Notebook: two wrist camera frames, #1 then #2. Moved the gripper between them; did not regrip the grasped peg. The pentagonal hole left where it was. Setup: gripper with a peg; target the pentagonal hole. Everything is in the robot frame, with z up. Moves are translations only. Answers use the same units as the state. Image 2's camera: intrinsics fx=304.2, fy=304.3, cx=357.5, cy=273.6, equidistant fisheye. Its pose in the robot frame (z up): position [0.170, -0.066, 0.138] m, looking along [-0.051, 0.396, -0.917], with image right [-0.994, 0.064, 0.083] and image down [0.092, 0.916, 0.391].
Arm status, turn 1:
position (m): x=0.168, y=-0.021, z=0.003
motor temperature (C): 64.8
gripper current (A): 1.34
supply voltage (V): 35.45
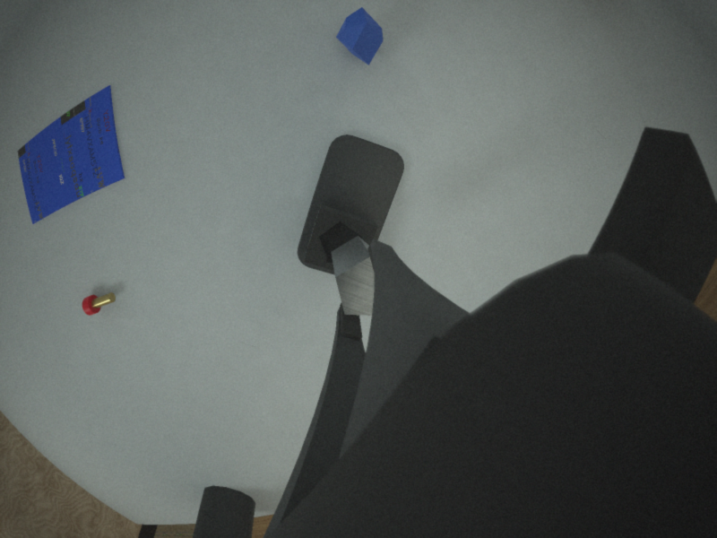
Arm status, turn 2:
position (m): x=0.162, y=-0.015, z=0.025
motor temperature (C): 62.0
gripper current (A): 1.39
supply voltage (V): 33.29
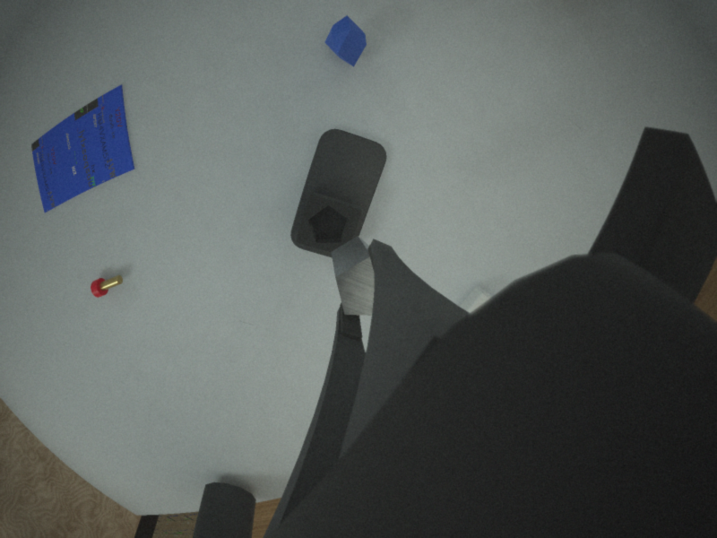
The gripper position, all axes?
x=0.162, y=-0.015, z=0.025

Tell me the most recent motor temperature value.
62.0 C
